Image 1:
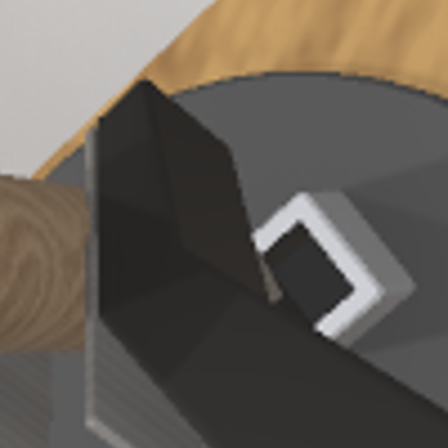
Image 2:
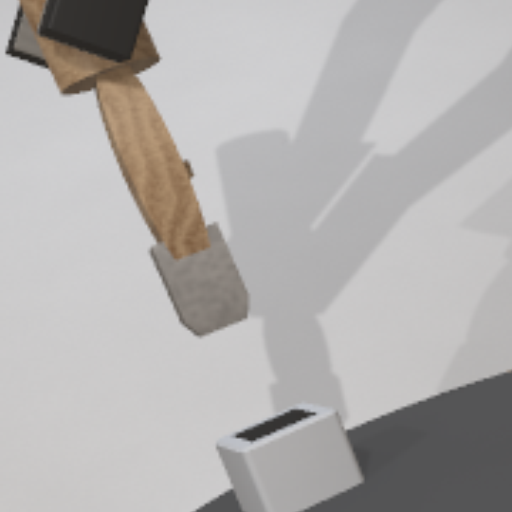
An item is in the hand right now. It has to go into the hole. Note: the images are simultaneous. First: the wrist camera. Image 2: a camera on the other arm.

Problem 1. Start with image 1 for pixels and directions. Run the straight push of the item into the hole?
Not yet. Swing the item's back end 4 degrees toward the bottom of the picture and 6 degrees further from the camera, pivoting on its tip. Turn it 9 degrees anticlockwise, as seen from its back end. Move the item 1.2 mm toward the bottom of the picture and 0.7 mm nearer to the camera. Then push it straight in.
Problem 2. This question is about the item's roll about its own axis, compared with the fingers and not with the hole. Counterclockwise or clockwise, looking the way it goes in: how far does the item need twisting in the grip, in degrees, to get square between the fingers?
counterclockwise, 9 degrees
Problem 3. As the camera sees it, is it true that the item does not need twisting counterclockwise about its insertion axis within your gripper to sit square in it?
No
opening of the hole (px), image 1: (295, 282)
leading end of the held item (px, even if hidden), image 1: (232, 279)
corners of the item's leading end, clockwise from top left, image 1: (191, 267), (243, 236), (273, 291), (221, 322)
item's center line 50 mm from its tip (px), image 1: (9, 264)
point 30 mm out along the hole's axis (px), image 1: (160, 305)
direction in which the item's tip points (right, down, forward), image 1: [0.37, 0.08, 0.92]
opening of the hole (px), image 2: (274, 424)
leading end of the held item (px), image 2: (222, 328)
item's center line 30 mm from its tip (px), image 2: (114, 84)
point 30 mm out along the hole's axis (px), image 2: (177, 184)
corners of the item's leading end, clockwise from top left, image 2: (198, 337), (243, 319), (247, 318), (202, 336)
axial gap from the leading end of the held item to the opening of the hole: 12.9 mm
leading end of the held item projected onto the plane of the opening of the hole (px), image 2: (263, 429)
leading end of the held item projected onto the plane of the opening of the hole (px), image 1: (286, 271)
